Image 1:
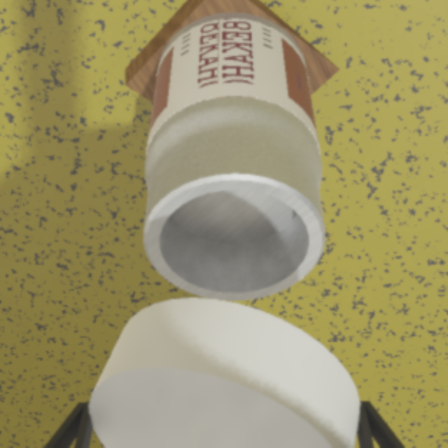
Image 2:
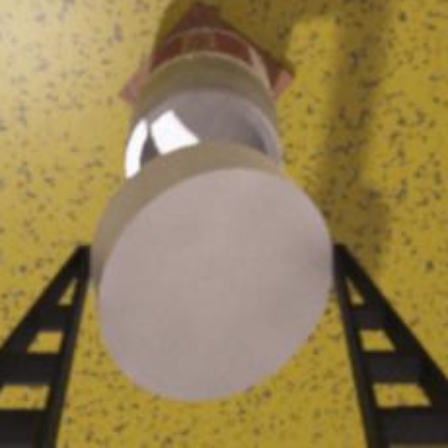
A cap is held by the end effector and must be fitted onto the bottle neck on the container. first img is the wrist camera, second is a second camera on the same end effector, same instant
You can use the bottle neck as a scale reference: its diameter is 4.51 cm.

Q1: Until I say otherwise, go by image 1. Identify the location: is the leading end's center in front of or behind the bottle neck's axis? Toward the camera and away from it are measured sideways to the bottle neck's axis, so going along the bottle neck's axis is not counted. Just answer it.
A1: in front
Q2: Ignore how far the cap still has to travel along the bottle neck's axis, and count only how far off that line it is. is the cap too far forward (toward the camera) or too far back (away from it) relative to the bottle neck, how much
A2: too far forward, 2 mm
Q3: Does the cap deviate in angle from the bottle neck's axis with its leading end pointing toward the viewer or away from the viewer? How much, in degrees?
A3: away, 0.2 degrees
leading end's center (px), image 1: (235, 381)
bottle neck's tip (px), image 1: (234, 244)
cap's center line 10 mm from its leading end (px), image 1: (221, 426)
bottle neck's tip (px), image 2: (203, 165)
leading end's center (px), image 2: (201, 247)
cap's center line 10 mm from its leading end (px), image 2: (214, 271)
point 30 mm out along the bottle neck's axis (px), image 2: (201, 219)
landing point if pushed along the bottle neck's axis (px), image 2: (203, 172)
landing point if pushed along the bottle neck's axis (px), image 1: (234, 238)
